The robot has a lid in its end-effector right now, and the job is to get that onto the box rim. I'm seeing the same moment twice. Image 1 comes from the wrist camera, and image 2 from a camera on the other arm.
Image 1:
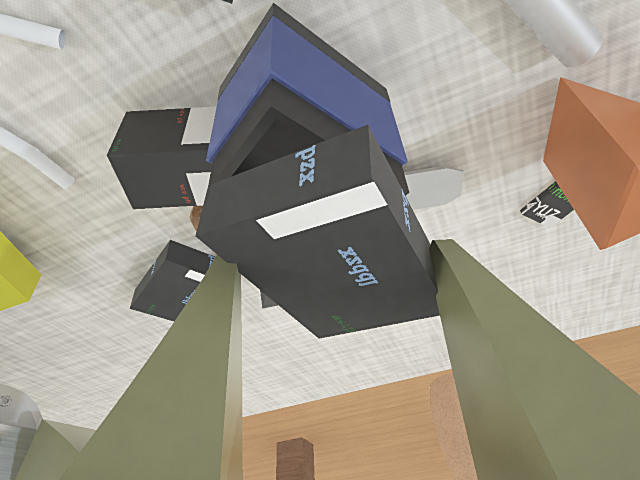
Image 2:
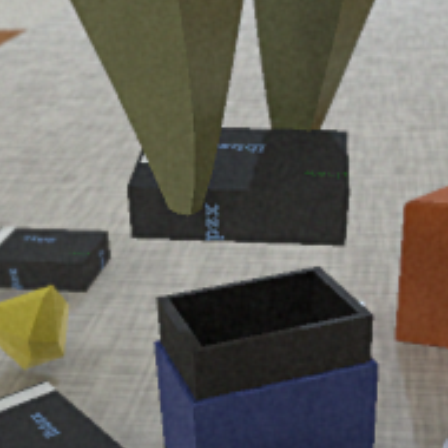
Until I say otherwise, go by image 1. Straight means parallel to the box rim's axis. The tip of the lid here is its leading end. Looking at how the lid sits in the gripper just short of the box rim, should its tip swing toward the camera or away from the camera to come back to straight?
Its tip should swing 4.7° away from the camera.
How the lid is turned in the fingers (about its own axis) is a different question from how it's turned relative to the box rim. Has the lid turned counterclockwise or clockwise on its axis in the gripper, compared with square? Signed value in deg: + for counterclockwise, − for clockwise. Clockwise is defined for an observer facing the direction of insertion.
29.3
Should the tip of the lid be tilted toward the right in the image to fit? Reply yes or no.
no
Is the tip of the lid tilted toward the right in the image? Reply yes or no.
yes
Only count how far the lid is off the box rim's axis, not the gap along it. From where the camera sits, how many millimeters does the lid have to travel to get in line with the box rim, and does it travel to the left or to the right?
6.8 mm, to the left
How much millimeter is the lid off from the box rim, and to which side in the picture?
6.8 mm to the right
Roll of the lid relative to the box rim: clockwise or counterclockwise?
Clockwise
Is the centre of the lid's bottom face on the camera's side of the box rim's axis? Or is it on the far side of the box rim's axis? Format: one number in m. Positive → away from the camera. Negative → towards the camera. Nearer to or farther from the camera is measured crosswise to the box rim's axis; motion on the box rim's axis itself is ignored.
-0.0084
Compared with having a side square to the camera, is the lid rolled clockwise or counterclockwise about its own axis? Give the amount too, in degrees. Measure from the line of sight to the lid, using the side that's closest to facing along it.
25.5 deg counterclockwise
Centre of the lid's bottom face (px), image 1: (338, 230)
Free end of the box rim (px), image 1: (310, 191)
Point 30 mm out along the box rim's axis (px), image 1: (314, 270)
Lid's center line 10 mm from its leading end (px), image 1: (338, 263)
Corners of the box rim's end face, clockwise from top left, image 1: (270, 106), (409, 192), (338, 252), (207, 191)
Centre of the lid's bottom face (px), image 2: (243, 207)
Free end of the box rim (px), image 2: (261, 305)
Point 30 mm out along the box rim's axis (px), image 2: (259, 200)
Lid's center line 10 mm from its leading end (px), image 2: (243, 173)
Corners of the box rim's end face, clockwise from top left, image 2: (156, 297), (319, 266), (373, 314), (193, 352)
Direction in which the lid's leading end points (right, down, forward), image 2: [0.01, 0.77, 0.63]
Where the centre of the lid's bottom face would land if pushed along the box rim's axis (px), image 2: (246, 290)
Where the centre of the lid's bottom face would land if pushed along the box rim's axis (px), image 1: (331, 168)
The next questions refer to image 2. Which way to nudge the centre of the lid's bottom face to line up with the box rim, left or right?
Right
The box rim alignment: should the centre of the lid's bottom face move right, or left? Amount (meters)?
0.0042 m right
